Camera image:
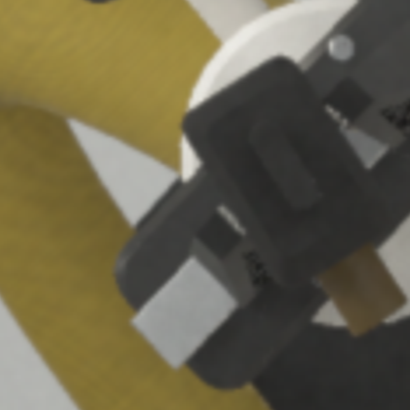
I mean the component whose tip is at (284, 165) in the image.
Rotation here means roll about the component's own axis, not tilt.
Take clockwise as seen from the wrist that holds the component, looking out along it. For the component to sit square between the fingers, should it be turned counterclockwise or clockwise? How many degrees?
clockwise, 13 degrees
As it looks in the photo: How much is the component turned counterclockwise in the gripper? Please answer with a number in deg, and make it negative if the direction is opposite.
-13
